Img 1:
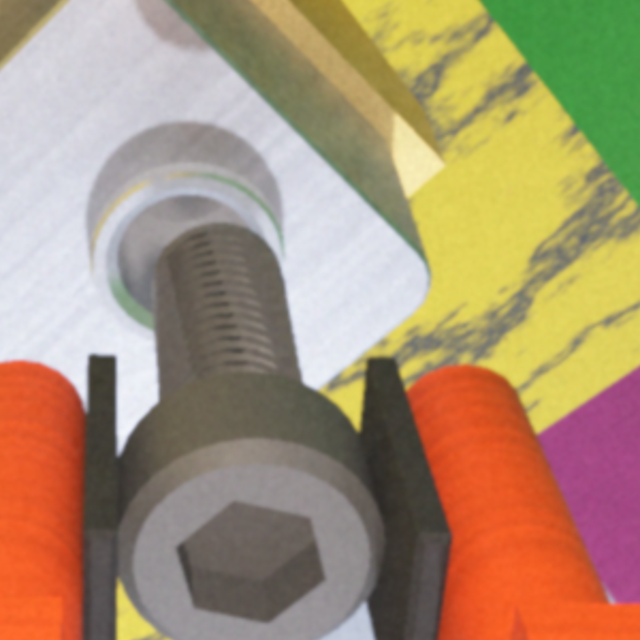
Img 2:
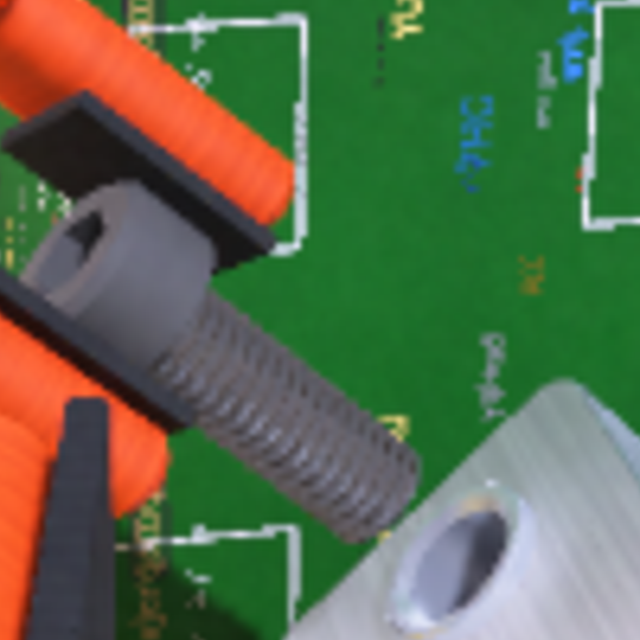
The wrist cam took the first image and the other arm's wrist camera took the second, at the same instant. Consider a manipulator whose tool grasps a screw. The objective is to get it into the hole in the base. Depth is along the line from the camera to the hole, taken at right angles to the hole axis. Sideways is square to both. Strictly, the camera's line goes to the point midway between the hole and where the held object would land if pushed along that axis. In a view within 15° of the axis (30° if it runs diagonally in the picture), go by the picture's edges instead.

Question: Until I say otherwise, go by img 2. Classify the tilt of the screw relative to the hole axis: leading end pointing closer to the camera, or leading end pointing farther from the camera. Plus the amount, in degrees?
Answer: 1° closer

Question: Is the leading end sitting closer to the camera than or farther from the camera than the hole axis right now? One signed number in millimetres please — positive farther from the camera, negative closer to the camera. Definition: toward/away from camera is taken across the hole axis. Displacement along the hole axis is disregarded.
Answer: 3.7

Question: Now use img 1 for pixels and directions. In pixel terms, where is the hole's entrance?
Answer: [187, 264]

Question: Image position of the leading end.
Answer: [217, 280]

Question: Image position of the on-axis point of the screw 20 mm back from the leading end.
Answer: [230, 393]

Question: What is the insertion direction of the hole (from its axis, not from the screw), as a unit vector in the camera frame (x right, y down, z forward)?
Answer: [0.00, -0.58, 0.82]

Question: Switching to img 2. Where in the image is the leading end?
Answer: [381, 497]

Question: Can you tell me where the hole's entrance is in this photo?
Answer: [451, 558]

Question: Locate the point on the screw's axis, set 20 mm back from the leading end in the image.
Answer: [241, 387]

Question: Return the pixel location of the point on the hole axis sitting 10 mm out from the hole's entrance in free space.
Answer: [385, 506]

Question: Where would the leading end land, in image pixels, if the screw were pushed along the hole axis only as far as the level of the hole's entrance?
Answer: [438, 543]

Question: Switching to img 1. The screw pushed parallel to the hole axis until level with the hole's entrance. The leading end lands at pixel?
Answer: [212, 236]

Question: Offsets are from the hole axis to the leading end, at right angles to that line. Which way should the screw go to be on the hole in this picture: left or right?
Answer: left
